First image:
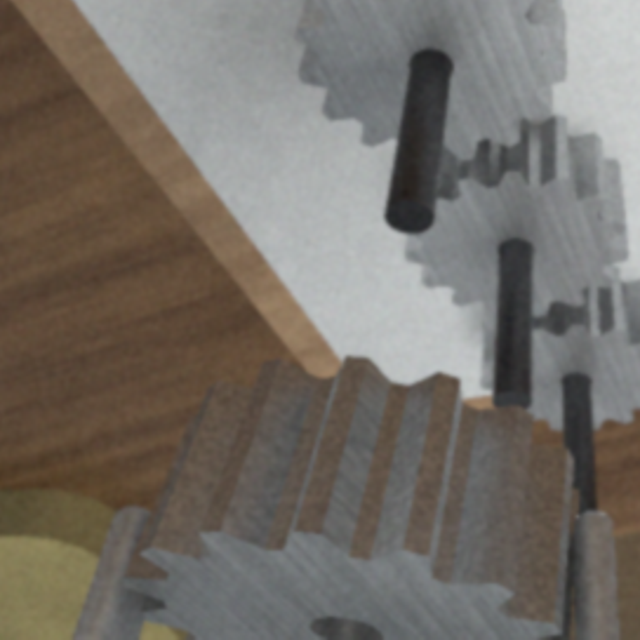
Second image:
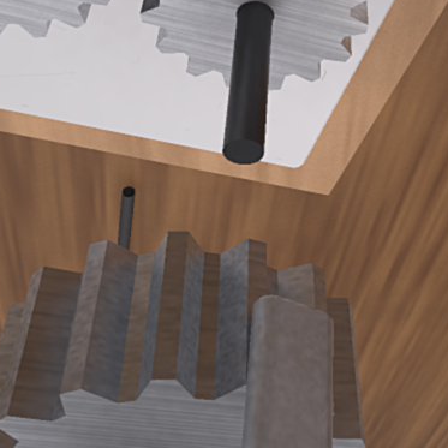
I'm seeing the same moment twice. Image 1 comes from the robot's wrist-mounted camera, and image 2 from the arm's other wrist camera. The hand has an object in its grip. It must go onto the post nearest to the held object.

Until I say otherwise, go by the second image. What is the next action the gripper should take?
Swing the object's tail end 3 deg left and 5 deg away from the camera, pivoting on its leading end. Shift the object 6.1 mm right and 2.9 mm away from the camera. Then push it straight on.
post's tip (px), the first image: (409, 218)
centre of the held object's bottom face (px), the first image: (384, 467)
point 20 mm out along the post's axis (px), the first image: (392, 336)
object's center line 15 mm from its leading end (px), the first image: (353, 600)
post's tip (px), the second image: (243, 152)
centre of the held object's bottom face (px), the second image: (184, 334)
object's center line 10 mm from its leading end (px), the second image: (178, 408)
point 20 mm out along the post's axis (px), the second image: (234, 256)
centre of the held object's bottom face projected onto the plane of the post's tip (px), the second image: (209, 139)
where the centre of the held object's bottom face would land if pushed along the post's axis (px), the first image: (414, 247)
